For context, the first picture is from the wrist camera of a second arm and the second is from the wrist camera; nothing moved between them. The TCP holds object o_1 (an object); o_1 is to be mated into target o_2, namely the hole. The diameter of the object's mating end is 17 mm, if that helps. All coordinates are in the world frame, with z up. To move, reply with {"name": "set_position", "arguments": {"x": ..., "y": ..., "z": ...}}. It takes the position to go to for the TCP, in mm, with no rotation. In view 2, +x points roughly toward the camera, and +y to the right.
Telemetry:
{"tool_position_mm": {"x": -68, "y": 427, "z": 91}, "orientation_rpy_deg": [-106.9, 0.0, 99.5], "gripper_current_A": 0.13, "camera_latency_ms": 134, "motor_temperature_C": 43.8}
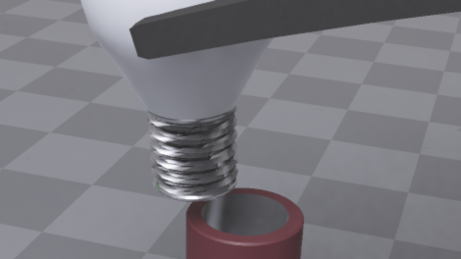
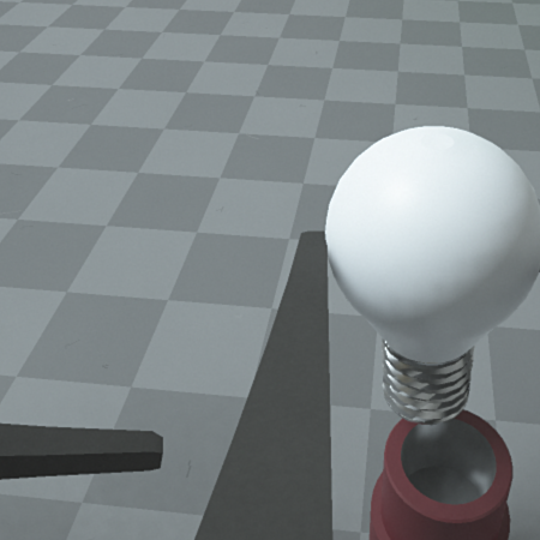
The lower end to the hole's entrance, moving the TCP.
{"name": "set_position", "arguments": {"x": -59, "y": 432, "z": 83}}

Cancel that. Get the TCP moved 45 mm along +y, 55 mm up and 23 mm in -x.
{"name": "set_position", "arguments": {"x": -91, "y": 472, "z": 146}}
